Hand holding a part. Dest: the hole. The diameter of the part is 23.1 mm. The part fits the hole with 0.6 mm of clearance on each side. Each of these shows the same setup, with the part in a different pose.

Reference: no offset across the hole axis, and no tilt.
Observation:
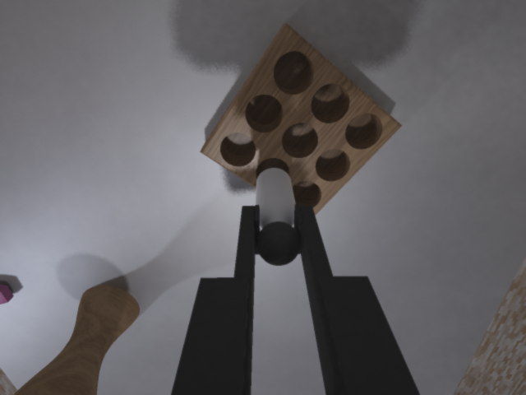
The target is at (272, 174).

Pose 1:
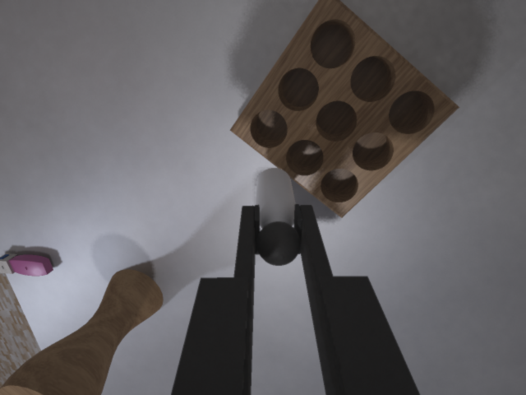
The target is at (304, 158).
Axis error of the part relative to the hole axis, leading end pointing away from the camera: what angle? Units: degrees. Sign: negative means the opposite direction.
-2
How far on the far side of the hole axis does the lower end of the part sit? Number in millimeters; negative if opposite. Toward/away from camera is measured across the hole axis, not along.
20
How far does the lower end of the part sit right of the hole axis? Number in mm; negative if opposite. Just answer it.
-14
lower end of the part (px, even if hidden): (273, 183)

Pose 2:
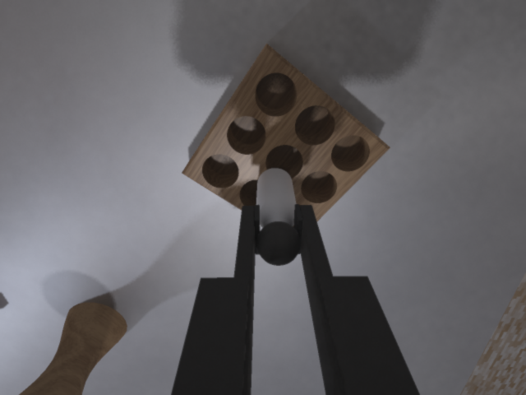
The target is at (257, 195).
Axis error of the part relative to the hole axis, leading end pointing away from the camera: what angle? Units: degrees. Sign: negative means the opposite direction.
0
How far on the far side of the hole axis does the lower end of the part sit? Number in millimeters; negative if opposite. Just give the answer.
-10
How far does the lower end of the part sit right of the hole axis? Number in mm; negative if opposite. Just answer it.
12
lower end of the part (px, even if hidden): (274, 183)

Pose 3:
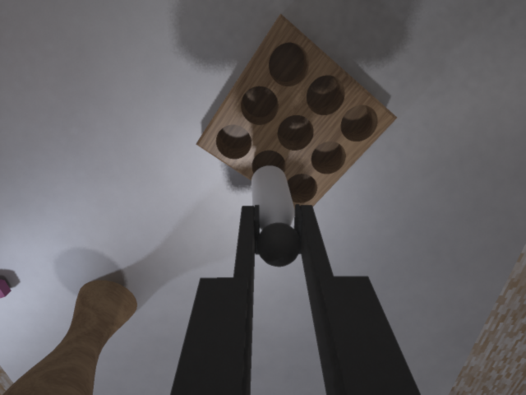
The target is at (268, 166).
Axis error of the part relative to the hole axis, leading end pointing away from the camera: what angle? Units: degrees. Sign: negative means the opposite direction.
-2
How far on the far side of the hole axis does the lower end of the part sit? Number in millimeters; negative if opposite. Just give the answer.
3
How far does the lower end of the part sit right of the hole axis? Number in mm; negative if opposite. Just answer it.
0
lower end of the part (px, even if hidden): (268, 181)

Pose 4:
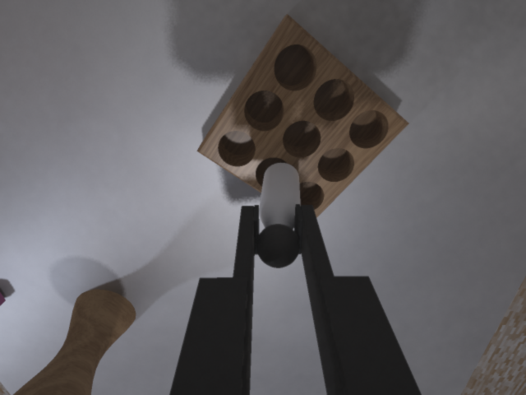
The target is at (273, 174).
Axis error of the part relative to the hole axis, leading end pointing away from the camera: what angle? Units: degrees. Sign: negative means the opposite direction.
-4
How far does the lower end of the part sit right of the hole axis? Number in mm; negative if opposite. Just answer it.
5
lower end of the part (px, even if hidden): (281, 178)

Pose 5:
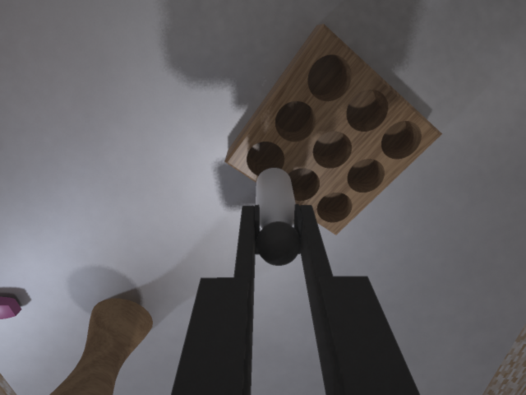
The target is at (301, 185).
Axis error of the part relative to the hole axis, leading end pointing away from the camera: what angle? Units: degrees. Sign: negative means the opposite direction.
0
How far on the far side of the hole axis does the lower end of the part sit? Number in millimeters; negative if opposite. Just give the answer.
-5
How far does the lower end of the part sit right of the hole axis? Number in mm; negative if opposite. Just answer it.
-18
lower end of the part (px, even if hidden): (273, 183)
